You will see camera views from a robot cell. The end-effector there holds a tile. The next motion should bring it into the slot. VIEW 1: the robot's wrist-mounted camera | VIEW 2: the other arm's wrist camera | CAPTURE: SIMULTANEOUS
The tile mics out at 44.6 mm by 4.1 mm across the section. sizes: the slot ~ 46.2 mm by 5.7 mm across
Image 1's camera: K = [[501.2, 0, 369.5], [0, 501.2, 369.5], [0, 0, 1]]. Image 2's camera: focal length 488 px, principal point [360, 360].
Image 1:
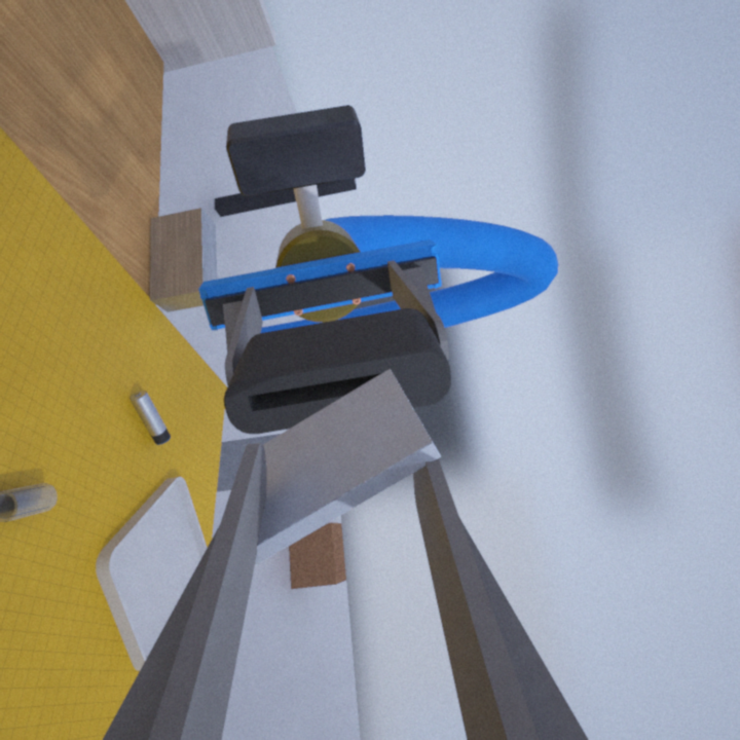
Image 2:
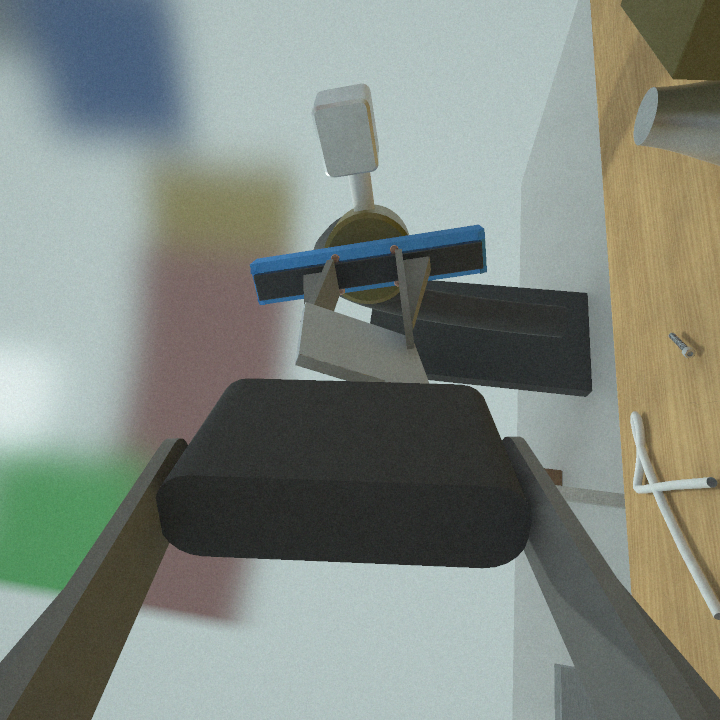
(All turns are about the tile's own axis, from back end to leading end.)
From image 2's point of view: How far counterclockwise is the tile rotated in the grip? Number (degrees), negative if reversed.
-30
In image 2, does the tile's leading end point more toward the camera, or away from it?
Toward
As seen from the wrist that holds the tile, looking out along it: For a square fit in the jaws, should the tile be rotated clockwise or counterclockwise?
Clockwise
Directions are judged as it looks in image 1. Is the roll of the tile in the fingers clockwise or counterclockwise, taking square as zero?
Counterclockwise
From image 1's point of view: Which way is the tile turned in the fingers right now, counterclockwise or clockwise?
Counterclockwise
